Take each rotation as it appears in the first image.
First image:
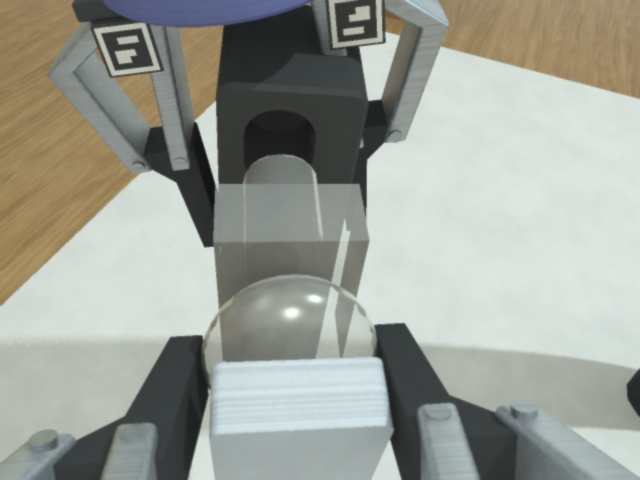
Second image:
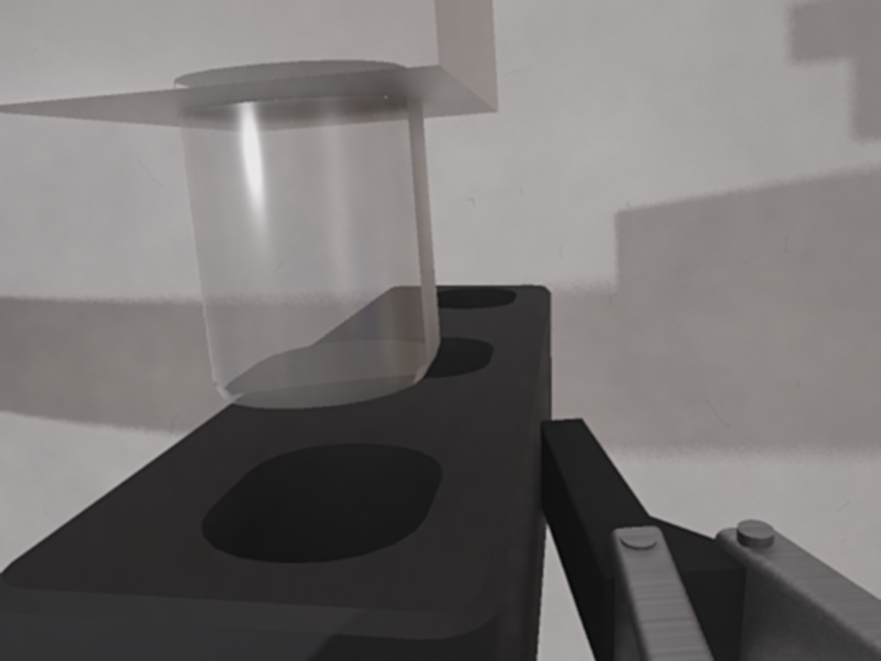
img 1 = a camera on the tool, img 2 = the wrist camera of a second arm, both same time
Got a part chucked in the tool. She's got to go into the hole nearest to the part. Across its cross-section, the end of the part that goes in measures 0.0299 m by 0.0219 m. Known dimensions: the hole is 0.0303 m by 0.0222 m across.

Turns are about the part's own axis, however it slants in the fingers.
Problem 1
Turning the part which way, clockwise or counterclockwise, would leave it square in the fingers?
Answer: counterclockwise
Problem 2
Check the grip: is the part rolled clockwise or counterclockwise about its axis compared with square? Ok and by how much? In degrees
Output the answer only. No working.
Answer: clockwise, 5 degrees
